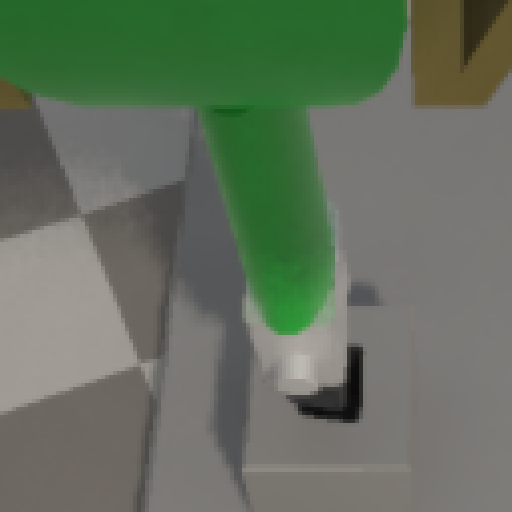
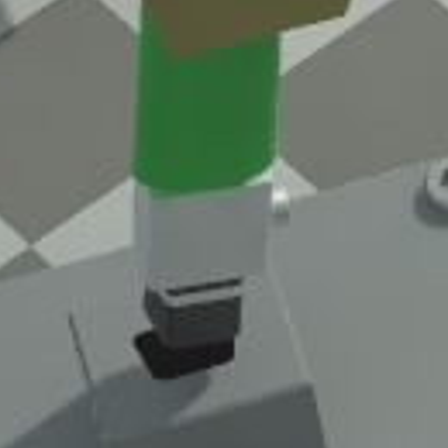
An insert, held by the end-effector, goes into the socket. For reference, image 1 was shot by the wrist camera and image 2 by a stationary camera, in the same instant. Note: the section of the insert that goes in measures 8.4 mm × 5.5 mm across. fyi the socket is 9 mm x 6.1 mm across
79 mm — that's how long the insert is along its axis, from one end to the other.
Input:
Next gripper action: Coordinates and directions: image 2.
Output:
Swing the insert's upper end 11° left, pivoting on its lower end. Shift the insert 1 mm left and 1 mm farther from the camera. Then push it straight in.
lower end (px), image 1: (316, 369)
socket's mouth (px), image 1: (330, 383)
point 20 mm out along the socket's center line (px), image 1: (311, 247)
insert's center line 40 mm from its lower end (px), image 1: (255, 112)
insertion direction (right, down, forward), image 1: [0.02, 0.49, 0.87]
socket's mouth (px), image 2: (188, 346)
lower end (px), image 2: (196, 322)
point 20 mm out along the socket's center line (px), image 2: (153, 202)
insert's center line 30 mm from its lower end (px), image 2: (207, 85)
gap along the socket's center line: 4 mm
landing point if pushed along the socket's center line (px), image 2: (203, 350)
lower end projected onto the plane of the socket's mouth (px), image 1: (320, 393)
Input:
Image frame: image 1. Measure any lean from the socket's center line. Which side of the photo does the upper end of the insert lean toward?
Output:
The left.
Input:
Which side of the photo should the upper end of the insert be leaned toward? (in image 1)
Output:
The right.
